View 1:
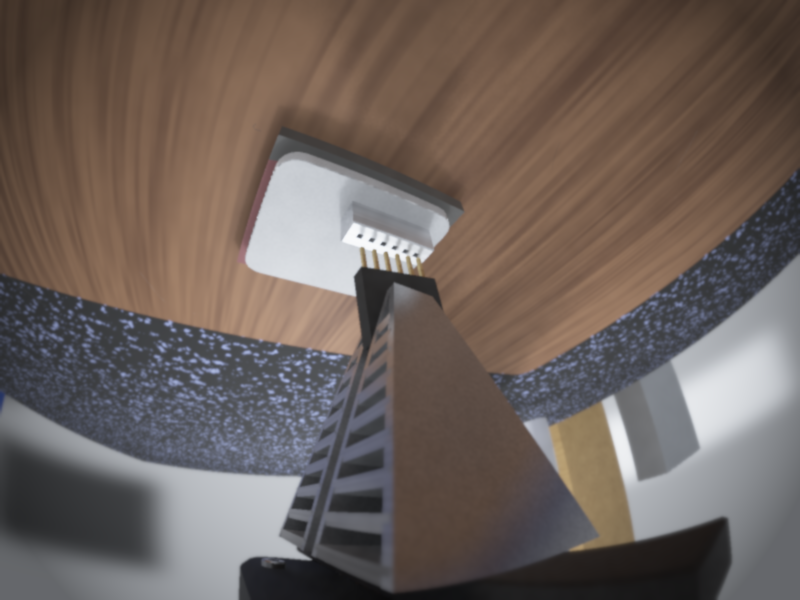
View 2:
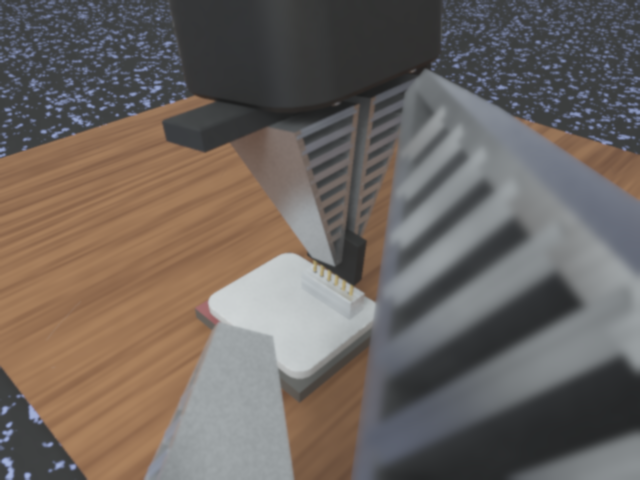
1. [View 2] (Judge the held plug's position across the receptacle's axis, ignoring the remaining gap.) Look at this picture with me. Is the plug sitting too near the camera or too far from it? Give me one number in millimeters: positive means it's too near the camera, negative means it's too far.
+1.7 mm
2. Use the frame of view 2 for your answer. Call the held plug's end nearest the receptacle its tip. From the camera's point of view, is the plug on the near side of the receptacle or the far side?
The near side.
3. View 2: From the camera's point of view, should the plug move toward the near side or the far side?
Toward the far side.
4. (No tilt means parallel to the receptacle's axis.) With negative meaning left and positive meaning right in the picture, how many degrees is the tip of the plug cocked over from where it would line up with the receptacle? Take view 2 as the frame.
-2°
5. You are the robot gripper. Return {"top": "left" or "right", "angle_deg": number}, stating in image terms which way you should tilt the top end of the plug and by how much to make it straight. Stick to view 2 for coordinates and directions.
{"top": "left", "angle_deg": 2}
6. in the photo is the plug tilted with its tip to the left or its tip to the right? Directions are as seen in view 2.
left
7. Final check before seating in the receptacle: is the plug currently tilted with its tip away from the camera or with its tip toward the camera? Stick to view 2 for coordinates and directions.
It is tilted with its tip 7° away from the camera.
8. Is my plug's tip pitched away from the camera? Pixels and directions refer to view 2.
Yes.
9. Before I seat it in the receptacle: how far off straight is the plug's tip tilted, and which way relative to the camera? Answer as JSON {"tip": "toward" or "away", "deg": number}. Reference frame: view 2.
{"tip": "away", "deg": 7}
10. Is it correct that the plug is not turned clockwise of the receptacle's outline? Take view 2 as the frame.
Yes
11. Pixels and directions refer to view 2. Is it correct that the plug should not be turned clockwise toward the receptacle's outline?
No
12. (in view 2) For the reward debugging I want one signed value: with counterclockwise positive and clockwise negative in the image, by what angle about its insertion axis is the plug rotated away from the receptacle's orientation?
3°
